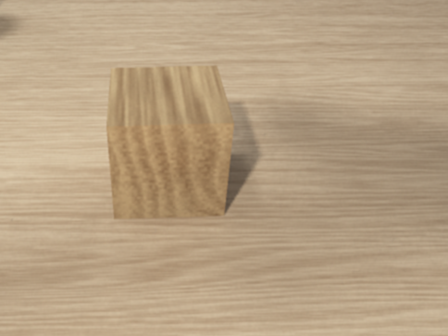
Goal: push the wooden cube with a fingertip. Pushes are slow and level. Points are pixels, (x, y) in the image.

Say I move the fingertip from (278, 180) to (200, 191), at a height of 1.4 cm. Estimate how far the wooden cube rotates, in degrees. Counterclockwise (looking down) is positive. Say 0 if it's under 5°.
-35
